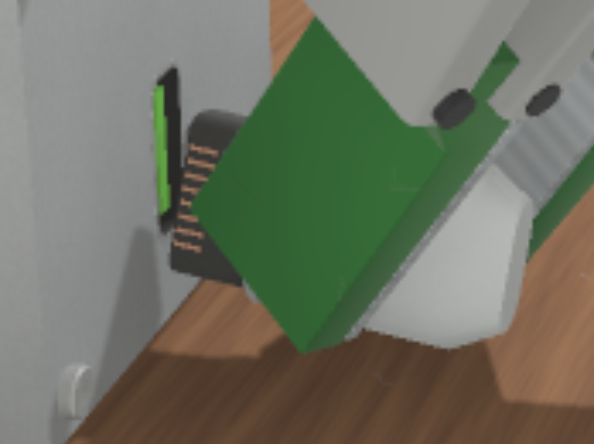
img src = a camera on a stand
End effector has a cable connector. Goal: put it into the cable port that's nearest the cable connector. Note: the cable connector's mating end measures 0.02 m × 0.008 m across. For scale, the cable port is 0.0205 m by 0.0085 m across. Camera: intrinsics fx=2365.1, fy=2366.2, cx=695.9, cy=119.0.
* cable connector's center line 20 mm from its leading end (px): x=344, y=225
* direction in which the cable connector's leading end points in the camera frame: [-0.96, -0.21, 0.18]
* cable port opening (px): x=168, y=150

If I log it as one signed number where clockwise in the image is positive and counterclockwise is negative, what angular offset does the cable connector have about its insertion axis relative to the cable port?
14°

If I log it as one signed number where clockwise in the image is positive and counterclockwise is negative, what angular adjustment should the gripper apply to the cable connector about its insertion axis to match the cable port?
-14°
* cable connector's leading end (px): x=192, y=189

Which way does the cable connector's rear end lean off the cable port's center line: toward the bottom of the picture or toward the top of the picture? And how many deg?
down, 7°

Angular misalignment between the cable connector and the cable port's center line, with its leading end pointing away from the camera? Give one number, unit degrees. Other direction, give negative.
+2
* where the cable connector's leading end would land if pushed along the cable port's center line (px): x=169, y=187

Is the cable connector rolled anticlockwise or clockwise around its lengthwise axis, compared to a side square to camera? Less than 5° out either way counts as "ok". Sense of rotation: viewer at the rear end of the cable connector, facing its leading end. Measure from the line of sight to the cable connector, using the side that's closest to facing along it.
anticlockwise
